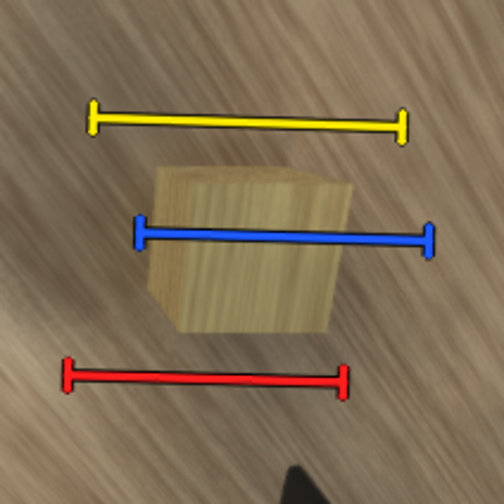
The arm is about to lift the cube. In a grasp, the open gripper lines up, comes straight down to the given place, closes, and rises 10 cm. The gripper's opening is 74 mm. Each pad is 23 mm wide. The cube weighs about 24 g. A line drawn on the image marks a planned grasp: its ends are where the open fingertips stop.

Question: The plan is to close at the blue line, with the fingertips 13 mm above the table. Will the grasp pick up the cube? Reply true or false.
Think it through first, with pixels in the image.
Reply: Open fingertips: (139, 232) and (428, 241)
Way in: clear.
The fingers overlap it by 21 mm from their tips.
Width at the pads: 33 mm
Once gripped, the pads press on it head-on.
Weight: about 24 g
Center of mass: (235, 243), 1 mm horizontally from the middle of where it's gripped
The pads can hold that.
Answer: true
